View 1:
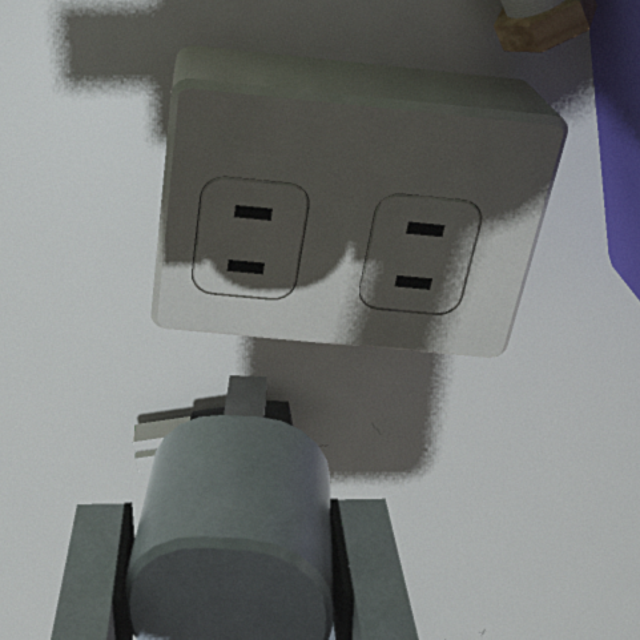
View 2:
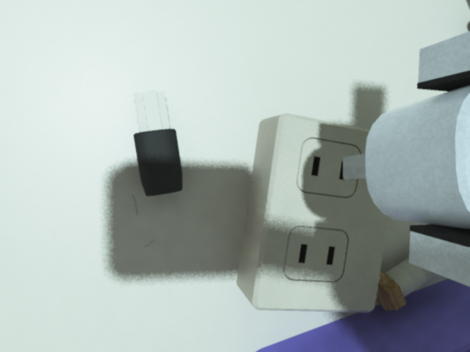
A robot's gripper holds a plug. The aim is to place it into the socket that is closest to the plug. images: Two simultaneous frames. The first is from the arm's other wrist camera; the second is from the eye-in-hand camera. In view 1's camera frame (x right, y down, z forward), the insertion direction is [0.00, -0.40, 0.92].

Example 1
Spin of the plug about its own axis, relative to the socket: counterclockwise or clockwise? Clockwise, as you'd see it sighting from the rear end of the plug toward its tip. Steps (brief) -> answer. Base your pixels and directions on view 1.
Across its tip, its midline runs from [230, 407] to [266, 409]
Matched to the socket, that would run from [230, 406] to [266, 411]
So it's rolled about 7° counterclockwise
Final answer: Counterclockwise
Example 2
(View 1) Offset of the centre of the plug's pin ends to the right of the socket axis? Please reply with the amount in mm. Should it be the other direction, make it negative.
-1.9
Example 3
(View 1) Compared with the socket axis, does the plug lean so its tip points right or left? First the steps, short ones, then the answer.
Tip at [248, 408]
30 mm back along its center line: [234, 545]
If it were straight, that would be at [255, 547]
The difference has a component of 20.6 px left
At about 7.08 px/mm, that's 20.6 / 7.08 = 2.9 mm
Its rear end leans asin(2.9 / 30) = 6° that way, so its tip points right
Final answer: Right
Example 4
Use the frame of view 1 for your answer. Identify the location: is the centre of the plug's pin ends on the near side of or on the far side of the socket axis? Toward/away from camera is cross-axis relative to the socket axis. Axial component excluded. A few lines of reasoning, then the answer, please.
View 1: tip at [248, 408], socket at [249, 240]
View 2: tip at [363, 168], socket at [329, 168]
Let g be the gap along the axis, d the offset away from view 1's camera, and s the offset to the right in view 1
s ≈ -1.9 mm
In view 1 it looks 28.8 mm out along the axis: 0.48 g + 0.88 d + 0.01 s = 28.8
In view 2 it looks 9.4 mm out along the axis: 0.52 g - 0.85 d + 0.09 s = 9.4
Solving: g = 38.0 mm, d = 12.0 mm
Final answer: Far side
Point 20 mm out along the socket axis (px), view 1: [252, 292]
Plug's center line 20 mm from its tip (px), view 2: [418, 163]
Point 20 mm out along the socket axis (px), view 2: [360, 170]
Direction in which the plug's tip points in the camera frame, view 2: [-0.28, 0.03, 0.96]
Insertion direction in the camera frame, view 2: [-0.27, -0.06, 0.96]
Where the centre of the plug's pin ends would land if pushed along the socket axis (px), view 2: [303, 164]
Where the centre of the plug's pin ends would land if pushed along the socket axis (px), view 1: [243, 290]
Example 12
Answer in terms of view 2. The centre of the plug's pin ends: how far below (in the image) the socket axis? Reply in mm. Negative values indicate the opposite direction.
-0.8
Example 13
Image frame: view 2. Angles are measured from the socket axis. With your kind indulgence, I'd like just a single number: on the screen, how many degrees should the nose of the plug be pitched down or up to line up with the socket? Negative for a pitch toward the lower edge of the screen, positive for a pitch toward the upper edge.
+6°
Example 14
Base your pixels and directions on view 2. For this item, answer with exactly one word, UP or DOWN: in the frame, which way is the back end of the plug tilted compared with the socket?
UP
